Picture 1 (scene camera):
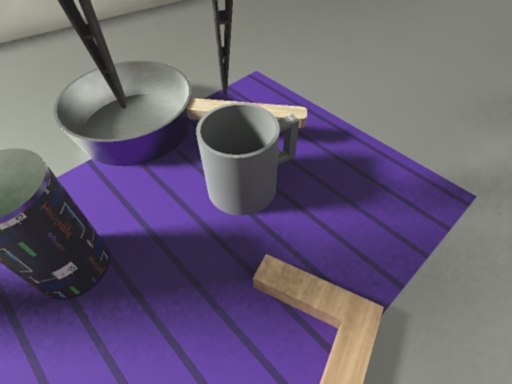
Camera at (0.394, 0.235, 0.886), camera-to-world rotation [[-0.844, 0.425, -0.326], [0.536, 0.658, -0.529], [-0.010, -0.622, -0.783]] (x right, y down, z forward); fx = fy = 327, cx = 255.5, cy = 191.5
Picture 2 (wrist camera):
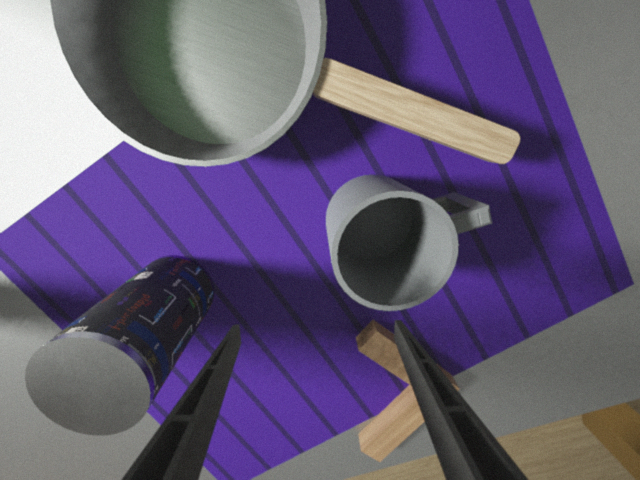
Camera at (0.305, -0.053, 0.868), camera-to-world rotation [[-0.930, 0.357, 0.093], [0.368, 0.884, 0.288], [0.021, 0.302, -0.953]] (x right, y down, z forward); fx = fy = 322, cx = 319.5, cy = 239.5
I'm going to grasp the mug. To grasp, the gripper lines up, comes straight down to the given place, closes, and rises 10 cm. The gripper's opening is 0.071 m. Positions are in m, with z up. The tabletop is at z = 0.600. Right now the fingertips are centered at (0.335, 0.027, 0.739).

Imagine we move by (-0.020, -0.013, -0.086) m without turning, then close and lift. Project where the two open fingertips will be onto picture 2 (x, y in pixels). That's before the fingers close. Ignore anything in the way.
(283, 237) and (385, 235)

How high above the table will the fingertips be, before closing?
0.053 m

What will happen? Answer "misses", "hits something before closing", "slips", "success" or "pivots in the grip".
success

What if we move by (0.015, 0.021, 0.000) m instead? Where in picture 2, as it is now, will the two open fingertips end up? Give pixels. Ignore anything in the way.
(231, 380) and (377, 375)

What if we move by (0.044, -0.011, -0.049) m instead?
(183, 296) and (300, 293)
